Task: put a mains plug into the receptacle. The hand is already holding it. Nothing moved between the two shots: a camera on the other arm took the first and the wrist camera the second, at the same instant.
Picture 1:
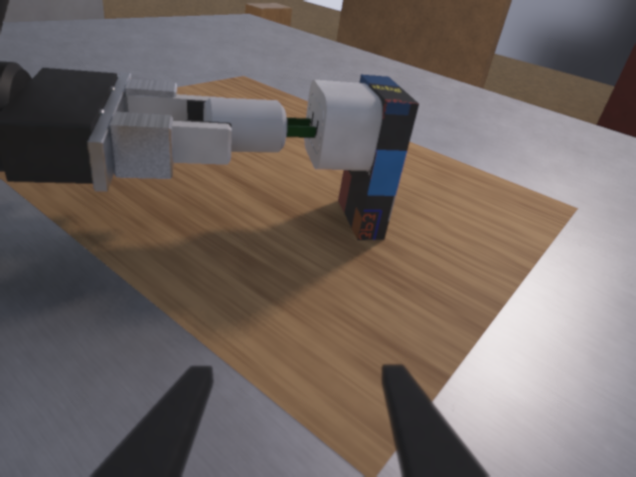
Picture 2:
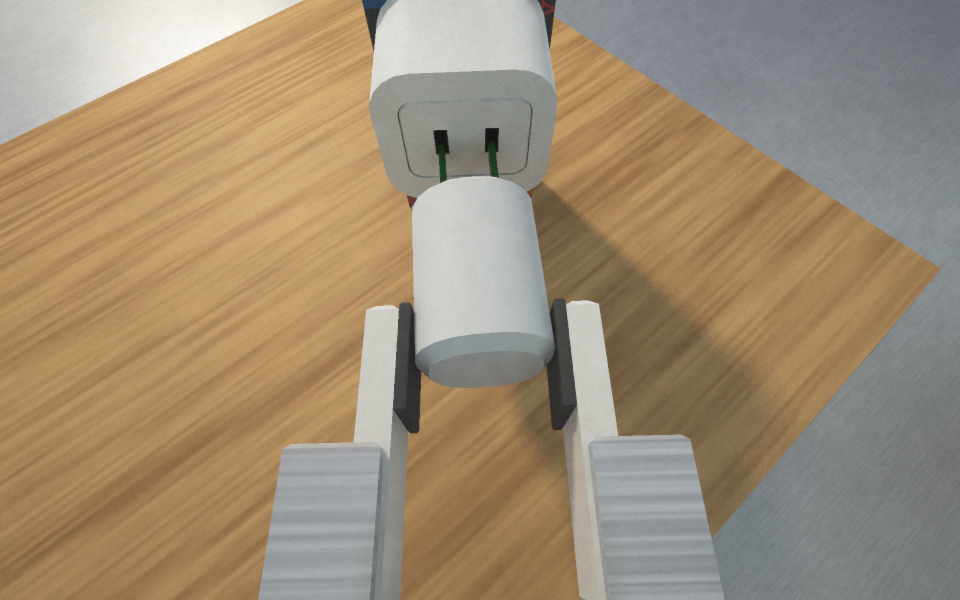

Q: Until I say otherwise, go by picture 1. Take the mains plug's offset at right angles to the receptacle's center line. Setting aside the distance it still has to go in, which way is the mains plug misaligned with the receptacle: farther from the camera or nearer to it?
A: Farther

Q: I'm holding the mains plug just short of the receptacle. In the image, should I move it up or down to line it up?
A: up

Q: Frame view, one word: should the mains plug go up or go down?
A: up

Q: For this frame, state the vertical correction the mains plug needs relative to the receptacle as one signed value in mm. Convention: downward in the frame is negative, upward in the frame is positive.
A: +2.6 mm

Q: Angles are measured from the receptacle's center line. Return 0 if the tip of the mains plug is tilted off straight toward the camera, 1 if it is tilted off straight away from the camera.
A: 1

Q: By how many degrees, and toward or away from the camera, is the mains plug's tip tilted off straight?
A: 2 degrees, away from the camera.

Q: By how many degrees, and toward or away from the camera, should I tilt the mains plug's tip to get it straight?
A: 2 degrees, toward the camera.
